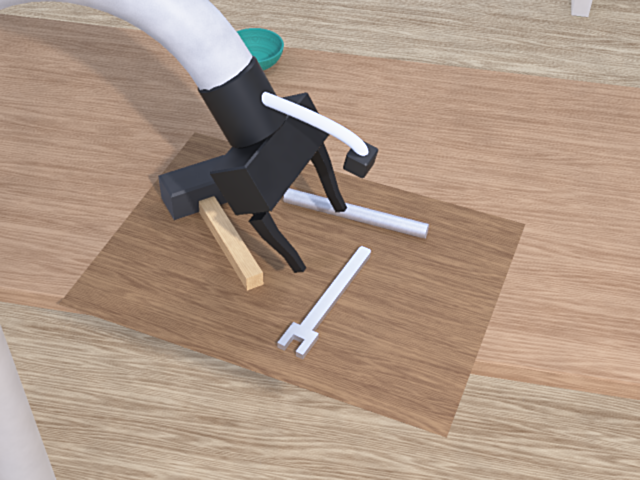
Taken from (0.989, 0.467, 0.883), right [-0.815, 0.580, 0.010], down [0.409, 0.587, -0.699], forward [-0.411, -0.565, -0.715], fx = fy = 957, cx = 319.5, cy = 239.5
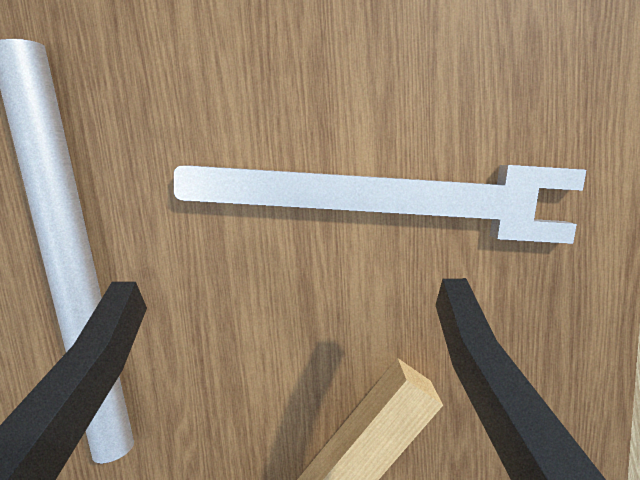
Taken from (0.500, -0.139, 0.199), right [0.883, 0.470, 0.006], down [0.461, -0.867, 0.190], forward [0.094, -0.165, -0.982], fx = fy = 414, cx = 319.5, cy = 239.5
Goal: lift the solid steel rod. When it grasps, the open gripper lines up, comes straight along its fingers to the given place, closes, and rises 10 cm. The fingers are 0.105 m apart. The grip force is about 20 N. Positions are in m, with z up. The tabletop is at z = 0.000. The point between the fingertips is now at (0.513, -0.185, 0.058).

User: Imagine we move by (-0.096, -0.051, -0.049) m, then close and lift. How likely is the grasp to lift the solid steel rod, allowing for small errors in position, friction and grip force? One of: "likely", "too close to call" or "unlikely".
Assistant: likely

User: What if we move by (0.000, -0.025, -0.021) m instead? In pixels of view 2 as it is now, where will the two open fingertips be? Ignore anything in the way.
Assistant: (139, 329) and (393, 326)

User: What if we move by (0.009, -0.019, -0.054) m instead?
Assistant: (189, 301) and (403, 299)

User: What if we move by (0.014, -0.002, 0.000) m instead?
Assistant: (176, 318) and (469, 315)

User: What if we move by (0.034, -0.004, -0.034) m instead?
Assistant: (239, 313) and (476, 311)

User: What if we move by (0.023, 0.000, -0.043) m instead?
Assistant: (226, 287) and (454, 285)

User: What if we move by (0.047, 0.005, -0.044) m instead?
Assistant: (278, 301) and (503, 298)

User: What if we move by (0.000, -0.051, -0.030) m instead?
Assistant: (124, 370) and (360, 367)

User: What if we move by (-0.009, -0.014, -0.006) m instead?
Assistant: (110, 310) and (393, 307)
